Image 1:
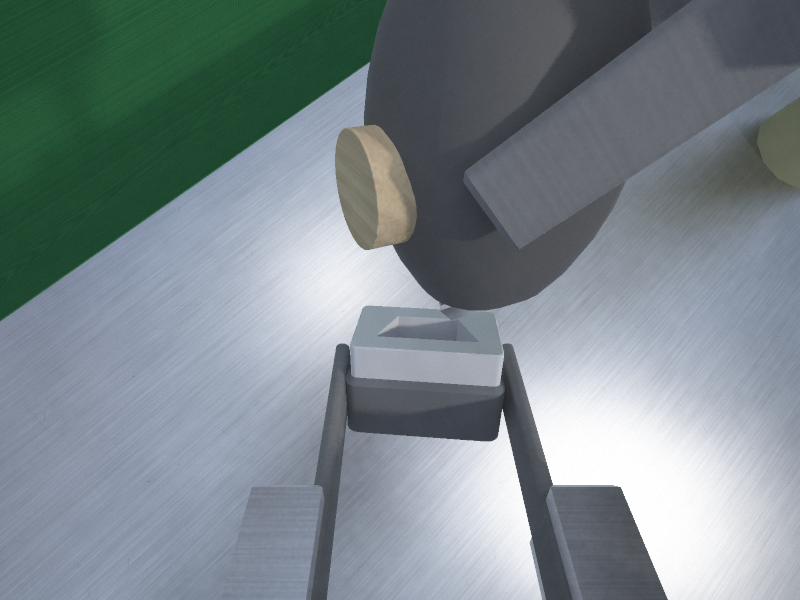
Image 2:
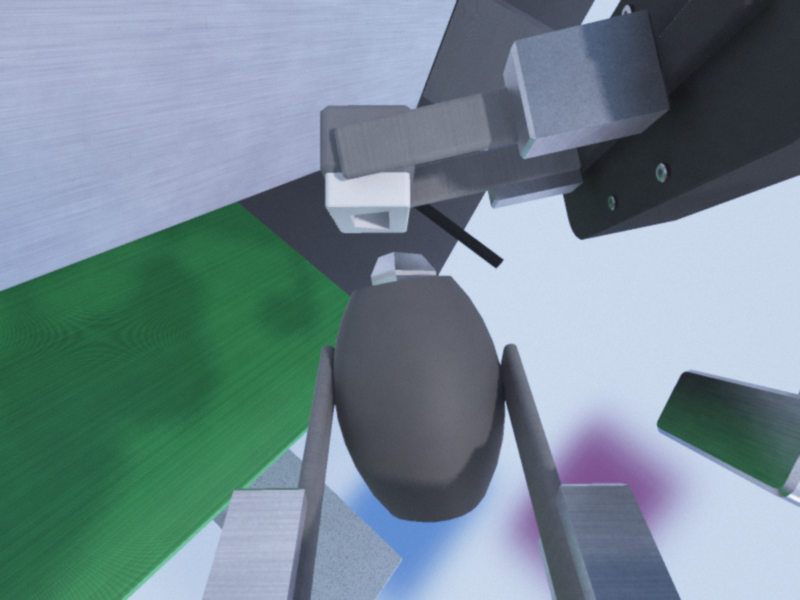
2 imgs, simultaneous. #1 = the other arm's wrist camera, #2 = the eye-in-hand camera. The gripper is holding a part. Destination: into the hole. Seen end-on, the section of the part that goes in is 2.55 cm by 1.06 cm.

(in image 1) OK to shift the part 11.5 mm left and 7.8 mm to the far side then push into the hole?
Not yet. Swing the part's back end 9° to the far side, pivoting on its tip. Turn it 30° clockwise, as seen from its back end. Then make that move, and push it straight in.
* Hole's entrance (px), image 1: [427, 328]
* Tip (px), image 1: [474, 303]
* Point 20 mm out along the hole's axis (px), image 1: [431, 259]
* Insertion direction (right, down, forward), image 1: [-0.02, 0.89, 0.45]
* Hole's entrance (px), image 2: [371, 221]
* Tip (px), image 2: [398, 255]
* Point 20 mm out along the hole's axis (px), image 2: [371, 284]
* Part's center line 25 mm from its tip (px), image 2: [412, 339]
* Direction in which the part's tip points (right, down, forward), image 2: [-0.16, -0.99, 0.03]
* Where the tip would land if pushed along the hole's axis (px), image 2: [397, 213]
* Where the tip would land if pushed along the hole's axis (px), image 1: [469, 346]
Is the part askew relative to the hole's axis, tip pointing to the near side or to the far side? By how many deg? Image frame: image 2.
0°
